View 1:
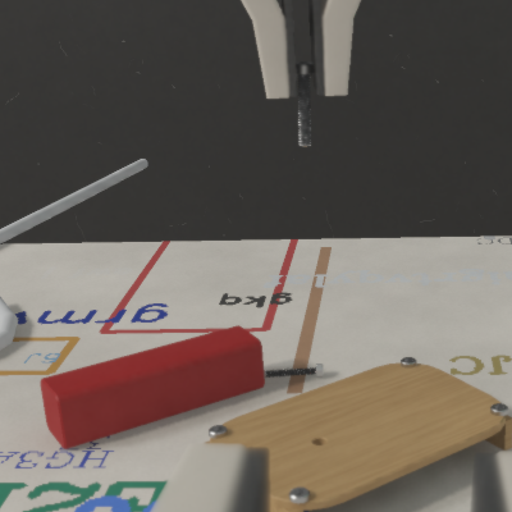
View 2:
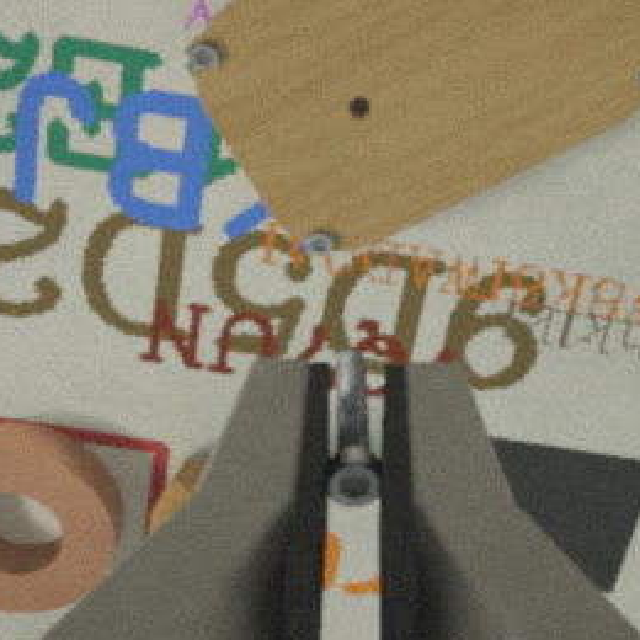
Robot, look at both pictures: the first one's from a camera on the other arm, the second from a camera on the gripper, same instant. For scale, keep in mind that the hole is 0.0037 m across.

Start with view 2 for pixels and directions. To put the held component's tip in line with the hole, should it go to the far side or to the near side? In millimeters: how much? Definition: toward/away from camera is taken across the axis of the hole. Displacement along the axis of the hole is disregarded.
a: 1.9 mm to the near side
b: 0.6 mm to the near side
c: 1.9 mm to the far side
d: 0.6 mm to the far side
a
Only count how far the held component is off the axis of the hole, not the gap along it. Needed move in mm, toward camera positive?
1.9 mm
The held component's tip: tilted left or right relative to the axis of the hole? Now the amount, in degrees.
Left, 2°
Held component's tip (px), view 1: (304, 145)
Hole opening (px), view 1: (319, 441)
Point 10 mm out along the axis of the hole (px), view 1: (318, 407)
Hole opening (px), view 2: (360, 107)
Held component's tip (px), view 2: (350, 361)
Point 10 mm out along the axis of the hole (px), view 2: (359, 125)
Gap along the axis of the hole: 79.9 mm
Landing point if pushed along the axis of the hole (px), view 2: (360, 118)
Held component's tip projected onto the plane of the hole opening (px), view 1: (320, 444)
